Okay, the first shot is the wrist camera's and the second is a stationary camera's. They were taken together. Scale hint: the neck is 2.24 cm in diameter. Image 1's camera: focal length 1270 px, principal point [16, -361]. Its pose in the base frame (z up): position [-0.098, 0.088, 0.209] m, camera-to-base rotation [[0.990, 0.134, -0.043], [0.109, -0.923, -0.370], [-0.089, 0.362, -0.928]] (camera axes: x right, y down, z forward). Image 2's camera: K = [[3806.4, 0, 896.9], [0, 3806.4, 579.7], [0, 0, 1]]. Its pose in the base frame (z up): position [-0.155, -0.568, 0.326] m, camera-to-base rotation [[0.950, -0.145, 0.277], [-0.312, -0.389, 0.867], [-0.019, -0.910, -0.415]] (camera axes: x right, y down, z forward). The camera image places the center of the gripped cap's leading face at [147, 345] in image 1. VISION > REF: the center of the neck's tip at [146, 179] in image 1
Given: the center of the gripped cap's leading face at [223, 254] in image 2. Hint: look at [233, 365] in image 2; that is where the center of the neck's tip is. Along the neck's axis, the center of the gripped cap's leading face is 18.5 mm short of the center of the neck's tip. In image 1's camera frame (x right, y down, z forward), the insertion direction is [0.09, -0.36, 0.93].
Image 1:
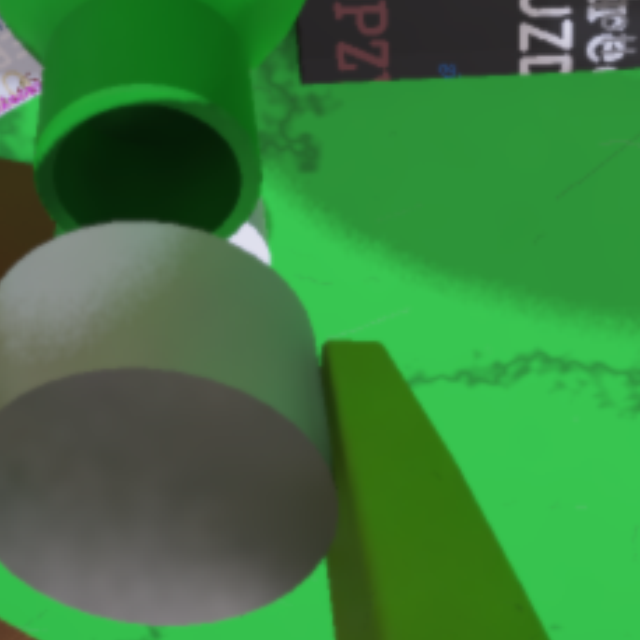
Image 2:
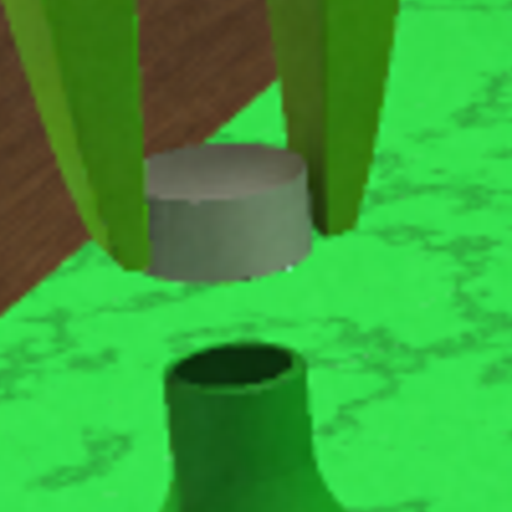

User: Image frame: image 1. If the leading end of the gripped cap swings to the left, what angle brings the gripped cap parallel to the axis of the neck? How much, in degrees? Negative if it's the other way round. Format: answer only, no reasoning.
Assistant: 0
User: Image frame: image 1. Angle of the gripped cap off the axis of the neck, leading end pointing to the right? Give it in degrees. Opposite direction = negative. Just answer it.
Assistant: 0
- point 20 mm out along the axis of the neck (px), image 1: [148, 361]
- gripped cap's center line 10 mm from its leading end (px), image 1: [147, 459]
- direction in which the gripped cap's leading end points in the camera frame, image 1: [0.10, -0.36, 0.93]
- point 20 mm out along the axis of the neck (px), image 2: [222, 244]
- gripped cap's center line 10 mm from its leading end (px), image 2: [216, 192]
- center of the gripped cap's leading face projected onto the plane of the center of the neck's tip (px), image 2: [233, 365]
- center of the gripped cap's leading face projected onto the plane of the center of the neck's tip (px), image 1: [146, 179]
